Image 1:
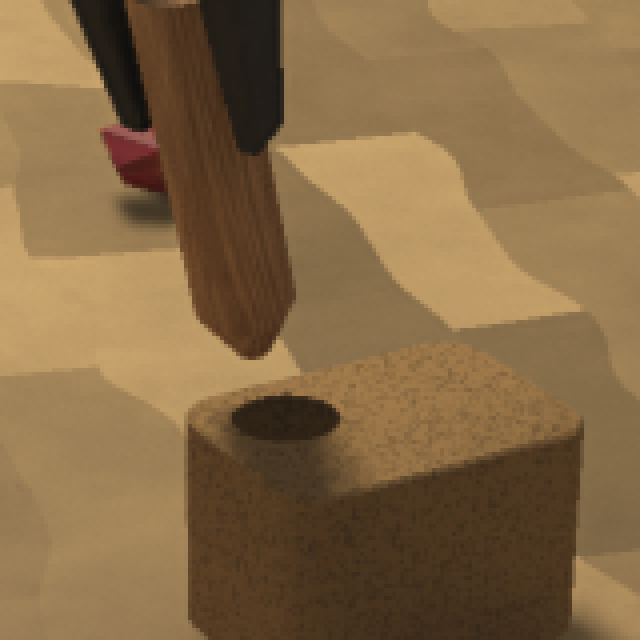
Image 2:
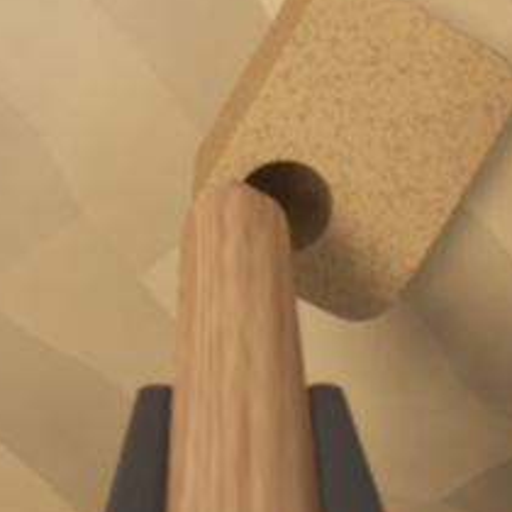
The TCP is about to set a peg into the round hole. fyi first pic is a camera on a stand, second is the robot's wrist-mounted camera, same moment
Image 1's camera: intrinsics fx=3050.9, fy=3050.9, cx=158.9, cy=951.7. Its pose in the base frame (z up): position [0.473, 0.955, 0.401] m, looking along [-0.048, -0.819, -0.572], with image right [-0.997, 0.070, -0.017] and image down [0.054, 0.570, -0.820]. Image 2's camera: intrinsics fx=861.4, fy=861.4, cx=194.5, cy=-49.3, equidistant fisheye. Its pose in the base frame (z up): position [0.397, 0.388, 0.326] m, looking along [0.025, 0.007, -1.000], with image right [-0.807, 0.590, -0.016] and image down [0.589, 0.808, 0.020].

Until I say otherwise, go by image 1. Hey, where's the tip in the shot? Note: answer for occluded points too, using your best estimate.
[254, 348]
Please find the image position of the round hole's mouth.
[286, 418]
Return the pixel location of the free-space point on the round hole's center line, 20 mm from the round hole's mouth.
[286, 315]
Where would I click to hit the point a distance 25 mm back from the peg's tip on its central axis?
[232, 239]
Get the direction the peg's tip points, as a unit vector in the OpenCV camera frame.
[0.18, 0.63, 0.76]
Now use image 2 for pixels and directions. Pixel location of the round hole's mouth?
[283, 207]
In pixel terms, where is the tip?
[233, 194]
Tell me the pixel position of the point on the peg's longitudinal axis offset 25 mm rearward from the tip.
[236, 281]
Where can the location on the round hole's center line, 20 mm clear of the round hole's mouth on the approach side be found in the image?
[292, 242]
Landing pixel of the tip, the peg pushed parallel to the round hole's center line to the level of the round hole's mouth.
[232, 180]
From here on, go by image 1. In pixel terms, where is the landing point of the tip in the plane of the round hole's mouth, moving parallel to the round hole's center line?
[254, 394]
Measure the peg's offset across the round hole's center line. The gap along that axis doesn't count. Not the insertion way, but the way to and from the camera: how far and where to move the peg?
10.1 mm closer to the camera
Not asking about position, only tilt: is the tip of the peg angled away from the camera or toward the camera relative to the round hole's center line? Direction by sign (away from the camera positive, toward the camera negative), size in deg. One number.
15.7
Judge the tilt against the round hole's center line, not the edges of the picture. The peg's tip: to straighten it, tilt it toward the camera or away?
Toward, by 15.7°.
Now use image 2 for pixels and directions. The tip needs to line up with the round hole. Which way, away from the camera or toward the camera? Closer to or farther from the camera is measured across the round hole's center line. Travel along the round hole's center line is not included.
Away
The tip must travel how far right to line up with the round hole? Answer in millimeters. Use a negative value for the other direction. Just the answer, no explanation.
8.9
